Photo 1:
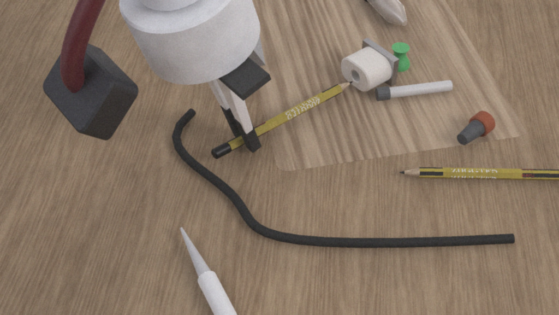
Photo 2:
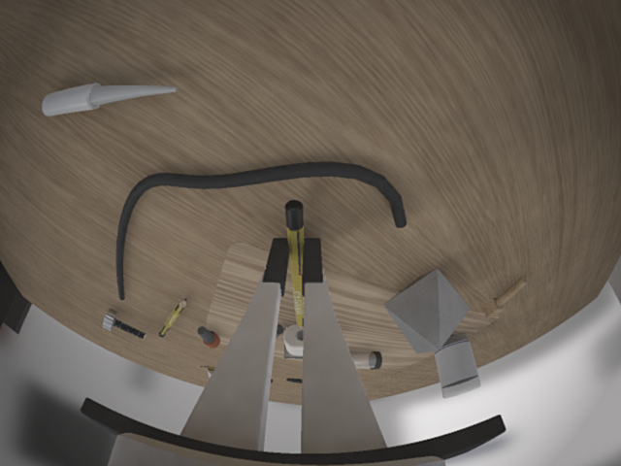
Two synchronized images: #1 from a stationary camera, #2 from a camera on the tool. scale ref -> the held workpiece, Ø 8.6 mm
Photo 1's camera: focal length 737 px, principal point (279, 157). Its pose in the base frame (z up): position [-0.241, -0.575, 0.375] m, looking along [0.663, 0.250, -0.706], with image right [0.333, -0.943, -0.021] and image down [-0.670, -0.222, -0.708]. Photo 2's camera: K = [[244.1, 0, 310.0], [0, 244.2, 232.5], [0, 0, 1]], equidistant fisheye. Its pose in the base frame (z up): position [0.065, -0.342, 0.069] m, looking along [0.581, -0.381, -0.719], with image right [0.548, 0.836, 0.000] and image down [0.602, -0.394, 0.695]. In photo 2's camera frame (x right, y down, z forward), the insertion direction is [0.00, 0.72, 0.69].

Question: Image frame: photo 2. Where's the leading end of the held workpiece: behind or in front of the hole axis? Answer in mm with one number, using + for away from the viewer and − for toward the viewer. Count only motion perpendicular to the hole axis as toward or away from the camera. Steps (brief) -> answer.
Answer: Photo 2: leading end at (301, 329), hole at (301, 335)
Photo 1: leading end at (352, 81), hole at (355, 76)
Let g be the gap along the axis, d the offset away from photo 2's camera, and s the offset to the right in photo 2
s ≈ 0.5 mm
In photo 2 it looks 5.2 mm out along the axis: 0.38 g + 0.93 d = 5.2
In photo 1 it looks 4.2 mm out along the axis: 0.84 g + 0.37 d + 0.4 s = 4.2
Solving: g = 2.8 mm, d = 4.4 mm
Final answer: 4.4
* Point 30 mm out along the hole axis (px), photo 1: (327, 90)
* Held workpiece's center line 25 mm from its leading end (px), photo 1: (329, 93)
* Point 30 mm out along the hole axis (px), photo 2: (300, 321)
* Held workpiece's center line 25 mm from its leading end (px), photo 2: (301, 317)
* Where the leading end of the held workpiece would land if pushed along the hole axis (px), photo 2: (302, 330)
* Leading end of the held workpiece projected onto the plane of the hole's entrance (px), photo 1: (354, 80)
